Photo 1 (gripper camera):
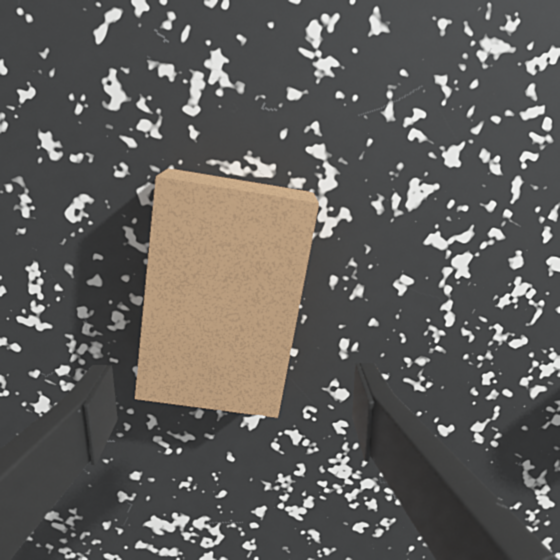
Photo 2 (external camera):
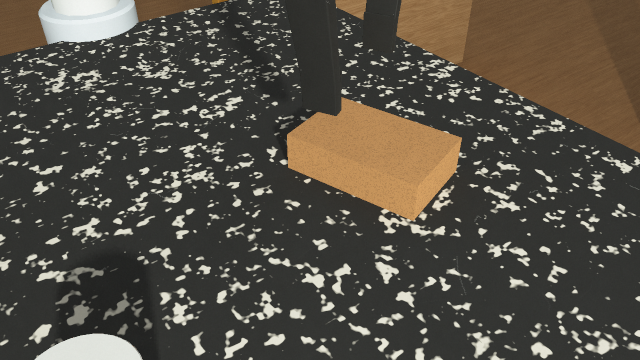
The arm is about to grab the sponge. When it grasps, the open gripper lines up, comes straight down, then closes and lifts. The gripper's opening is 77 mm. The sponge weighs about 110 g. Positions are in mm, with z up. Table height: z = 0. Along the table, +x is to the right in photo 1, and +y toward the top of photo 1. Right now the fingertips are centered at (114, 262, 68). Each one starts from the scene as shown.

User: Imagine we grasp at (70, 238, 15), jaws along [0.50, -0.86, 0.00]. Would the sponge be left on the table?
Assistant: Yes.

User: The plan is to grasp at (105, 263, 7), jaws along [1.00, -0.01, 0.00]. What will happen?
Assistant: It's held firmly, and lifts cleanly.

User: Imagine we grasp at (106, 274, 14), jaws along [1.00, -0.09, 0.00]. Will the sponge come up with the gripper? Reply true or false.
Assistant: true

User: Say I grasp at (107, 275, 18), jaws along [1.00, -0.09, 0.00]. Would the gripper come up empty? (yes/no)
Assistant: no

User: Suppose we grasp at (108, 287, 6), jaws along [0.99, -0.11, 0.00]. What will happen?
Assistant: It's held firmly, and lifts cleanly.

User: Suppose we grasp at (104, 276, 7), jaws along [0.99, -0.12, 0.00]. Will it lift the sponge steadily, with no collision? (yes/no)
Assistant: yes

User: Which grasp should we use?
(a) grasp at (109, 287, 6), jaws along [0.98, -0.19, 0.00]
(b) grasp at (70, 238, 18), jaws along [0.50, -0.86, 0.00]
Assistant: (a)
